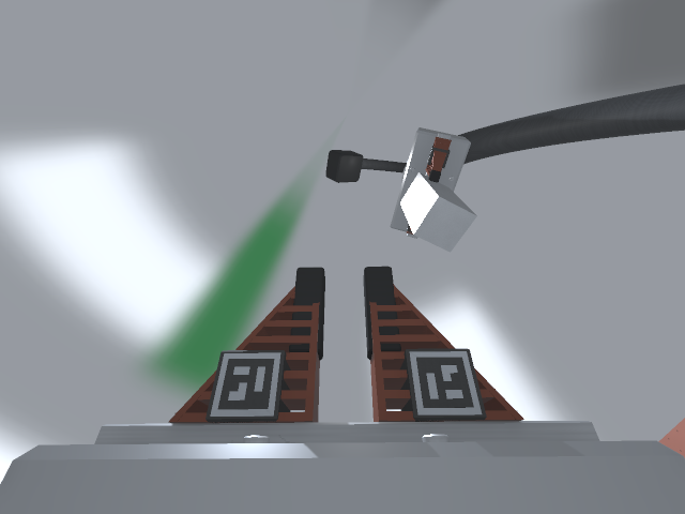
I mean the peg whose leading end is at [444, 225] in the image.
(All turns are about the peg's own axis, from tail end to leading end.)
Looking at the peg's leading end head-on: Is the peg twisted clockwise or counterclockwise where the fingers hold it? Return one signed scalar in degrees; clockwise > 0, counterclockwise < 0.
16
